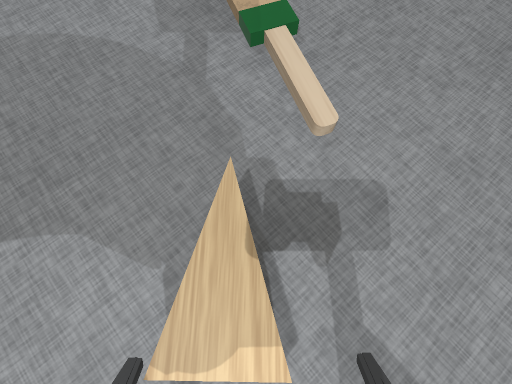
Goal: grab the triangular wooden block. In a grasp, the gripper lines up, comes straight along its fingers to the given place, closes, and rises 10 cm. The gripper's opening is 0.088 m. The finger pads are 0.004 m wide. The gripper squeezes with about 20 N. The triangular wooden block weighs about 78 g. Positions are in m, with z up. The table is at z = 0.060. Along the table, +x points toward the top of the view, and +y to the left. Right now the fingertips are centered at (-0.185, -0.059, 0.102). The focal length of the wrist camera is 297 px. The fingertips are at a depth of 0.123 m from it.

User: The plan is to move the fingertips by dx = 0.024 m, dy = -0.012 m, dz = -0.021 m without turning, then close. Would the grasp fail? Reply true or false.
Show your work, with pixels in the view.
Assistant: Open fingertips: (188, 300) and (360, 297)
Their height above the table: 0.021 m
Way in: a finger hits the triangular wooden block at (163, 353).
Answer: true
